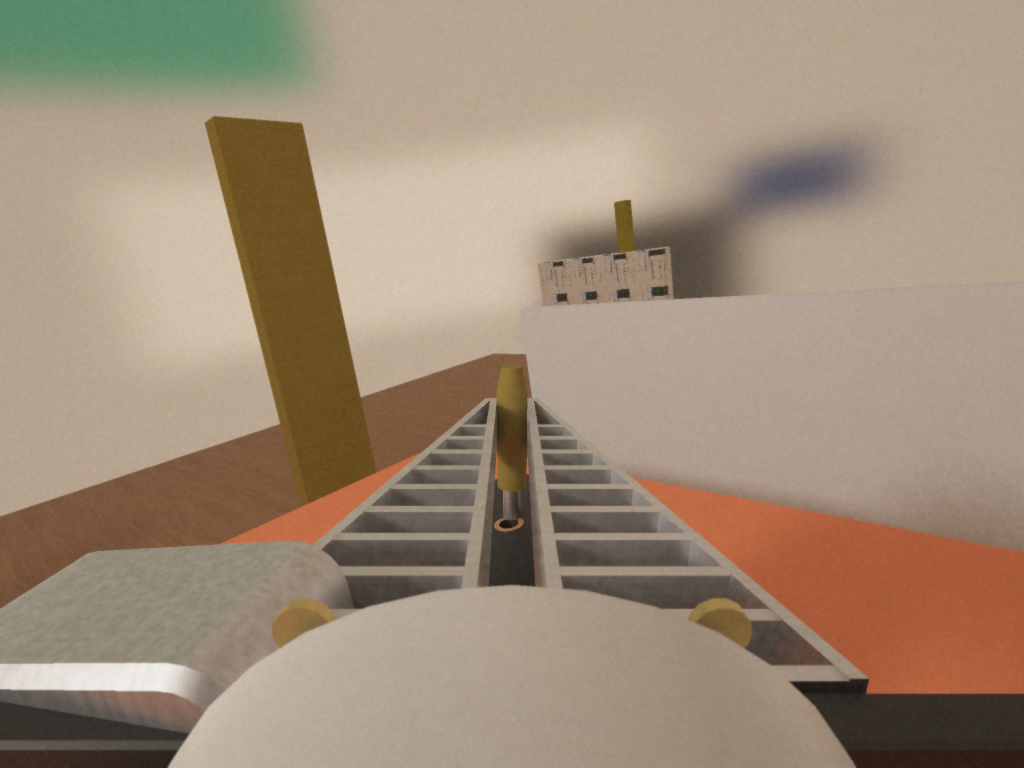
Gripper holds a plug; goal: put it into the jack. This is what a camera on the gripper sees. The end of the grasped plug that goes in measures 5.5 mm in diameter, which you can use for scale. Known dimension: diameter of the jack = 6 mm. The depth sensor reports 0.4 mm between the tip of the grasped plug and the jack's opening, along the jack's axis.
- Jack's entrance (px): (508, 523)
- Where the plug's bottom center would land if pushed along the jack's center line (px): (512, 519)
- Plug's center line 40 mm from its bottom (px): (511, 391)

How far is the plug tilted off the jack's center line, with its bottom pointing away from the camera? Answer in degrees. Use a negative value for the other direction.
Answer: 3.2

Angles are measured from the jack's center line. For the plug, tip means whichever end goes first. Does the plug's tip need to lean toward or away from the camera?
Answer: It needs to lean toward the camera.
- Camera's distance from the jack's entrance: 16.8 cm
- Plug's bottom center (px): (511, 517)
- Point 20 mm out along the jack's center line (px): (499, 461)

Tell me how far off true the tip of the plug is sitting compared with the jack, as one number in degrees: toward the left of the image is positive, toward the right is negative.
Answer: 7.8°

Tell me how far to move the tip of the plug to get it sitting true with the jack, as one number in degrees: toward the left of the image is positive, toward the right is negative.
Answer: -7.8°
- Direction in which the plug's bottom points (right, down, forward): [0.00, 0.96, 0.28]
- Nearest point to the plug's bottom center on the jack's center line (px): (508, 522)

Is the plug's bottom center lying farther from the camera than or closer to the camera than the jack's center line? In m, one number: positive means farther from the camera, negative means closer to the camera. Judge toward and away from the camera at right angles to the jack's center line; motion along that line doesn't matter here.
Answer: 0.0025
